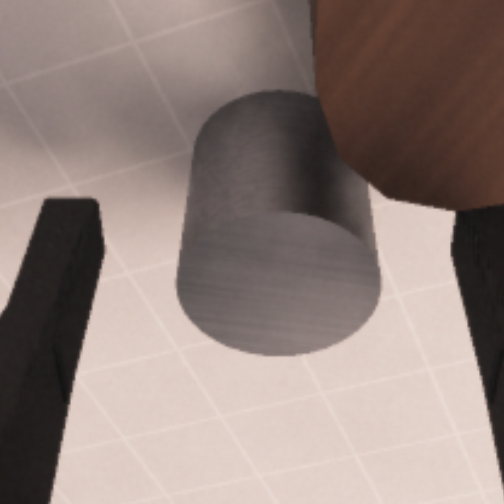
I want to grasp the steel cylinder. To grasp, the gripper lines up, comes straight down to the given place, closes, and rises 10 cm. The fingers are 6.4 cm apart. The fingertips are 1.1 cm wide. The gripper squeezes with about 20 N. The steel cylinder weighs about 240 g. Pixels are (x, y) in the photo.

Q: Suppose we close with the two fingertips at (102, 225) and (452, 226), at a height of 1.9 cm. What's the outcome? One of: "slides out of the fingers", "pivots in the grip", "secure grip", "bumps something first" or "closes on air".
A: secure grip
